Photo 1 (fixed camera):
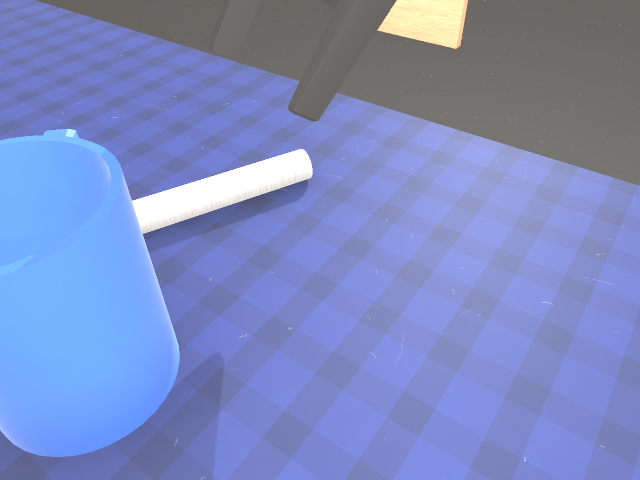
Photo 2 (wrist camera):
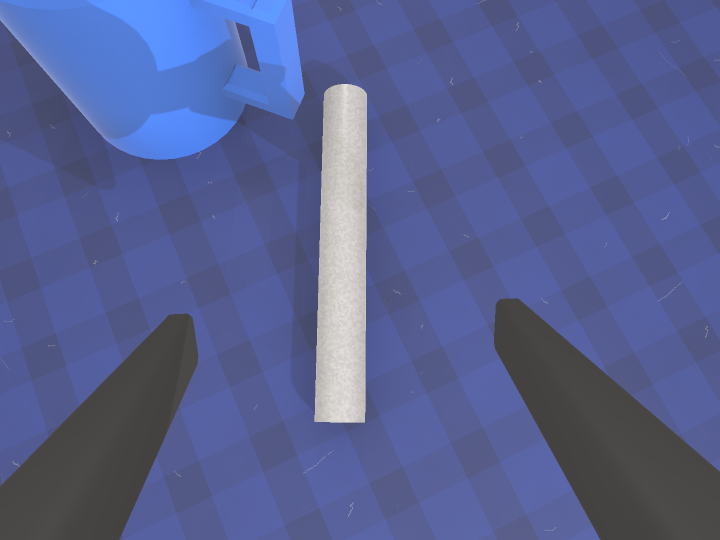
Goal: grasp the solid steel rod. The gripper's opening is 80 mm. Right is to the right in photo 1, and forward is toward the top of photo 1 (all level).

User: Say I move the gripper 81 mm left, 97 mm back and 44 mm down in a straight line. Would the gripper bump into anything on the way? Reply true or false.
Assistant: true
